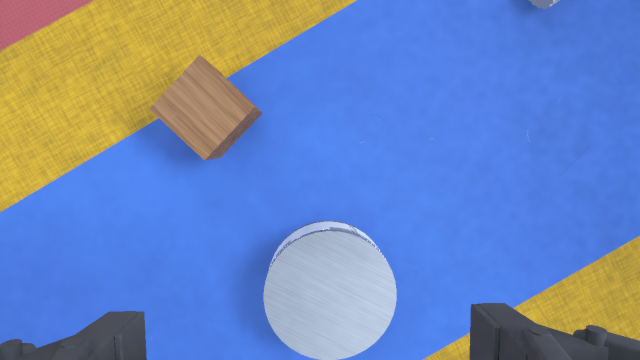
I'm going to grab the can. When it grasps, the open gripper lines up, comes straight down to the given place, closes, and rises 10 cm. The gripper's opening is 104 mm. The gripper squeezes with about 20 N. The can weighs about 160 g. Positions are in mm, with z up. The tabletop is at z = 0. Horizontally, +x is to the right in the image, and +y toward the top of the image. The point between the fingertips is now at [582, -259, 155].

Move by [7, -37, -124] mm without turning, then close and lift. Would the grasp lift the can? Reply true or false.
true

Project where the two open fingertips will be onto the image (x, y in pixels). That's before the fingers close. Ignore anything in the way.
[239, 302] and [399, 298]
